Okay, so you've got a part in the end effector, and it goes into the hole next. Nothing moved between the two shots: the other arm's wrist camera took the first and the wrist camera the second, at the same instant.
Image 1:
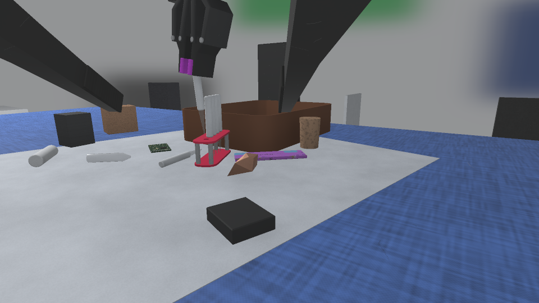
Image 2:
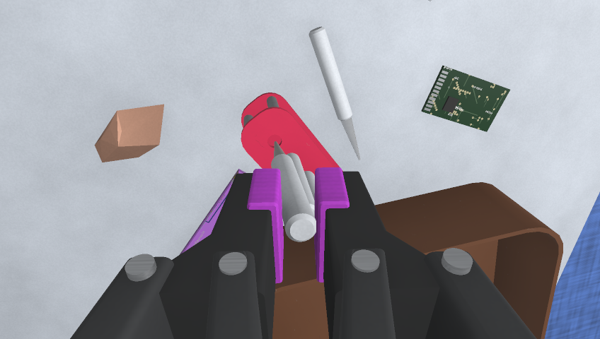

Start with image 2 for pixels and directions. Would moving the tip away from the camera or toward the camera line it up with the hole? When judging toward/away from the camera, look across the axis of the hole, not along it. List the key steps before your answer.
Image 2: tip at x=275, y=142, hole at x=274, y=141
Image 1: tip at x=204, y=133, hole at x=206, y=139
Let g be the gap along the axis, d the offset away from image 2's camera, and s the offset to the right in image 2
s ≈ 0.2 mm
In image 2 it looks 0.6 mm out along the axis: 0.37 g + 0.93 d = 0.6
In image 1 it looks 6.4 mm out along the axis: 0.98 g + 0.14 d + 0.15 s = 6.4
Solving: g = 6.8 mm, d = -2.1 mm
Answer: away
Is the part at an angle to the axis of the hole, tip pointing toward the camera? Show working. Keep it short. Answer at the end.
Tip at x=275, y=142
50 mm back along its center line: x=290, y=192
If it were straight, that would be at x=289, y=204
The difference has a component of 11.2 px toward the camera
At about 2.93 px/mm, that's 11.2 / 2.93 = 3.8 mm
Its rear end leans asin(3.8 / 50) = 4° that way, so its tip points away from the camera
Answer: no
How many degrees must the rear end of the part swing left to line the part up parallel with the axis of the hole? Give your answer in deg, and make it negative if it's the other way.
1
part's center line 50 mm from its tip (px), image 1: x=198, y=86
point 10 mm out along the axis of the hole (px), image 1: x=205, y=130
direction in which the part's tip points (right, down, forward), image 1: [0.07, 0.95, 0.29]
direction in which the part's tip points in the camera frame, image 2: [-0.15, -0.36, 0.92]
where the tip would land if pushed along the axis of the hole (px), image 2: x=274, y=136
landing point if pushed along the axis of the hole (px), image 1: x=204, y=139
